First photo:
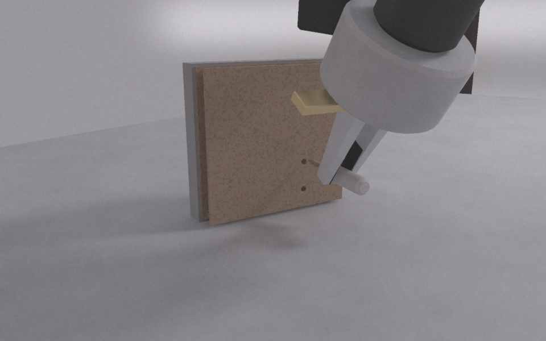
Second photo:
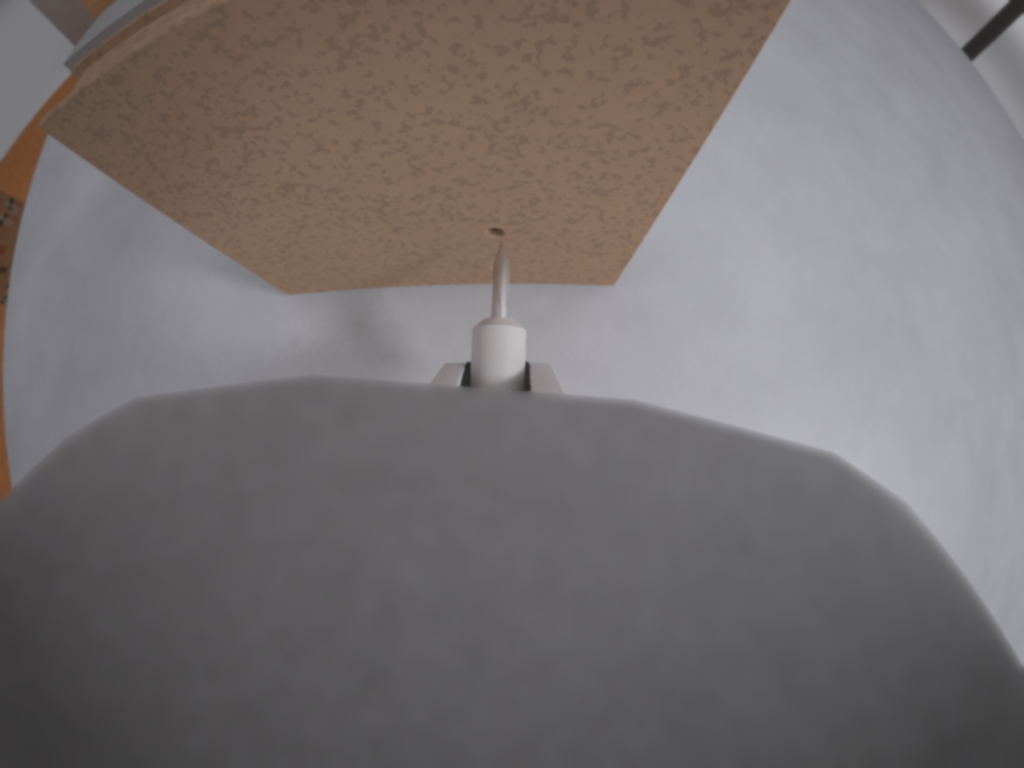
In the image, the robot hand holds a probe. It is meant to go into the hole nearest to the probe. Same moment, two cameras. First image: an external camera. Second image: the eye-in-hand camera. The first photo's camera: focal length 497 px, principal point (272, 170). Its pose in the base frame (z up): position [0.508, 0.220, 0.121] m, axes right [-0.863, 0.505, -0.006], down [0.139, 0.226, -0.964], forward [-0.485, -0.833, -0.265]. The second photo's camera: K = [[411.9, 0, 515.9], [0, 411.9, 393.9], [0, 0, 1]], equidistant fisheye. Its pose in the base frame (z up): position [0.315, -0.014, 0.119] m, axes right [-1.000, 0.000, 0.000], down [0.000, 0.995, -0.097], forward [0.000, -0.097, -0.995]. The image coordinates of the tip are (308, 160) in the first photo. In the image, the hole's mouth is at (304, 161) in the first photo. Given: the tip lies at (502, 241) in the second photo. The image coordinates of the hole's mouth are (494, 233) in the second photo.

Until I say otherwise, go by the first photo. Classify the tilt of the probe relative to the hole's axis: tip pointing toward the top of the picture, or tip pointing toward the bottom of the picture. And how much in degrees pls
3 degrees up

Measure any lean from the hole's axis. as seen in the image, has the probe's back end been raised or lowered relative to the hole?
it's been lowered.

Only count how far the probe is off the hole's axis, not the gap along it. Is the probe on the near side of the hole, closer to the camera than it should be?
No

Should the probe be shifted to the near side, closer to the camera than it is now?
Yes

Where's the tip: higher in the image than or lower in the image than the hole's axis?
higher

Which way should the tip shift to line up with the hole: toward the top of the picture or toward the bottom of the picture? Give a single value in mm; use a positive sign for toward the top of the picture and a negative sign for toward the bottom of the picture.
-2
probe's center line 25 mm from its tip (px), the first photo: (329, 170)
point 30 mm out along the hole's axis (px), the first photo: (329, 171)
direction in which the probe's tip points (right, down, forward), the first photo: [-0.48, -0.28, 0.83]
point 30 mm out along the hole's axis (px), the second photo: (492, 363)
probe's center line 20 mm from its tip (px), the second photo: (499, 329)
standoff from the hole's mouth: 3 mm
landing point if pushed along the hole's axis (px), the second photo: (502, 229)
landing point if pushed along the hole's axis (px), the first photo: (306, 159)
